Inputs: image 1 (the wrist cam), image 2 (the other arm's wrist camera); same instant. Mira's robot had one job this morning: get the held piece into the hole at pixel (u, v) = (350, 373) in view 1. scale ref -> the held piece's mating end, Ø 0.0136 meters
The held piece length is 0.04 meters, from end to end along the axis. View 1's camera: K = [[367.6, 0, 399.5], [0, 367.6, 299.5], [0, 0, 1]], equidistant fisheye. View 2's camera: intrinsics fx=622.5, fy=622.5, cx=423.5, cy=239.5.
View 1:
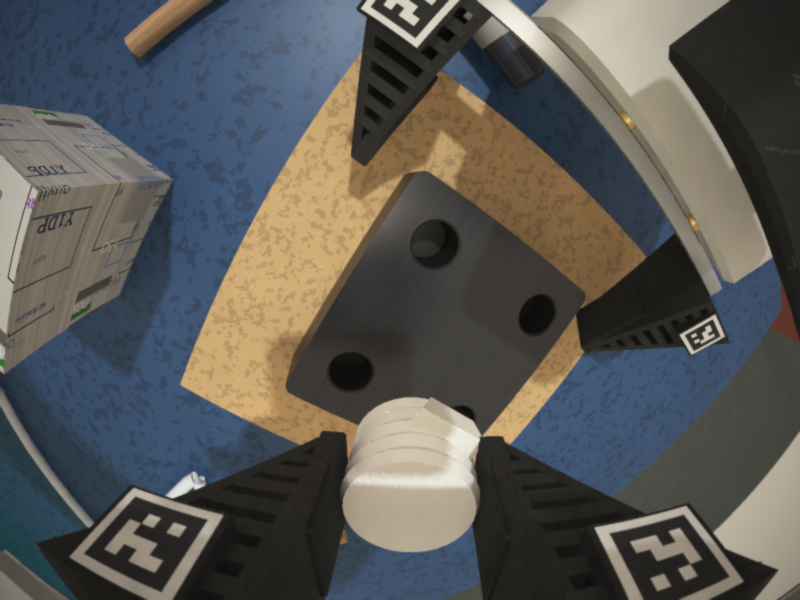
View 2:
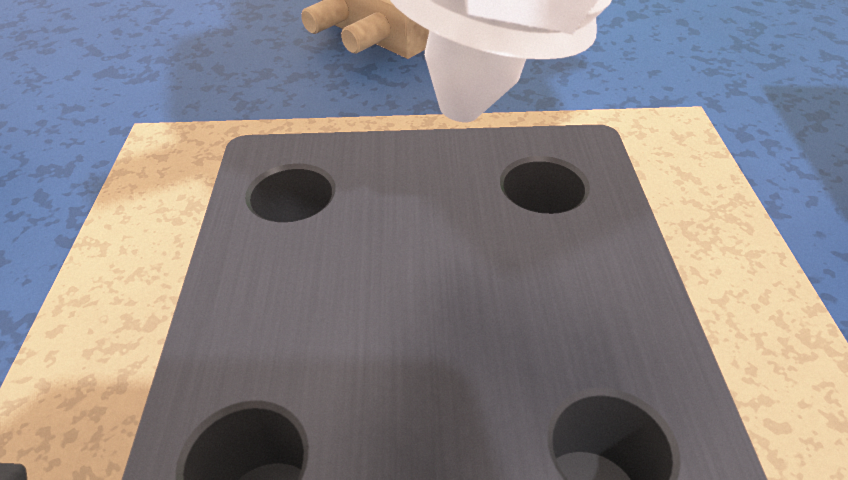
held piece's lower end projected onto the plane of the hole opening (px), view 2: [455, 211]
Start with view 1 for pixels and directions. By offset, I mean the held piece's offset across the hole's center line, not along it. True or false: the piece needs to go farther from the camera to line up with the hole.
False
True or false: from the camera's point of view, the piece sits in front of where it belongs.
False
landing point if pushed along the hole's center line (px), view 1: [402, 379]
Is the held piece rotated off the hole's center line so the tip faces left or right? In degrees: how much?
right, 10°
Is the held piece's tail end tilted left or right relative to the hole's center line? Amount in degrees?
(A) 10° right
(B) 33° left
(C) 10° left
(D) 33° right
C
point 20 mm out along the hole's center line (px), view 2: [560, 84]
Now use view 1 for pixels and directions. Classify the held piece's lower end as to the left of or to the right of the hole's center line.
right
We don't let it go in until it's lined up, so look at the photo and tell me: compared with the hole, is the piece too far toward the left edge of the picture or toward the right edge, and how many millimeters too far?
Toward the right edge, 16.6 mm
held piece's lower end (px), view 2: [458, 110]
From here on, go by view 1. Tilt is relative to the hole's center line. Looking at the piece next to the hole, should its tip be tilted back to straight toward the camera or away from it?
Its tip should be tilted back toward the camera.
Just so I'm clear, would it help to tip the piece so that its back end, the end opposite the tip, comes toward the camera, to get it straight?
No
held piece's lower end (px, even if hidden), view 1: [412, 414]
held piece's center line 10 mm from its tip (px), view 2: [476, 49]
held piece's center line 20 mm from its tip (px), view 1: [411, 454]
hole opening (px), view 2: [544, 183]
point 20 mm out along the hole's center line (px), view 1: [352, 408]
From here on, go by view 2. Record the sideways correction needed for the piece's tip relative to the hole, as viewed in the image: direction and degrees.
Right, 12°
